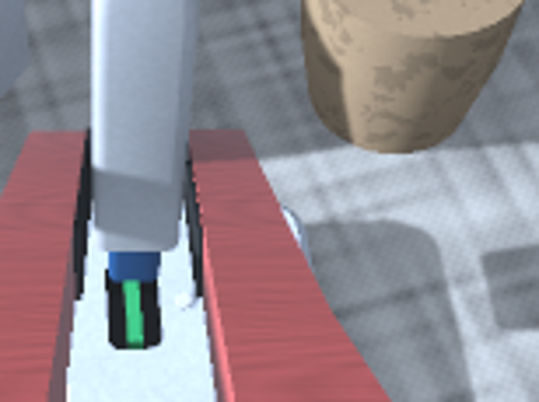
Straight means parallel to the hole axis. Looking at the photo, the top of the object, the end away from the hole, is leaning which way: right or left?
right
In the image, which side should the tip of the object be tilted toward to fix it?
Right
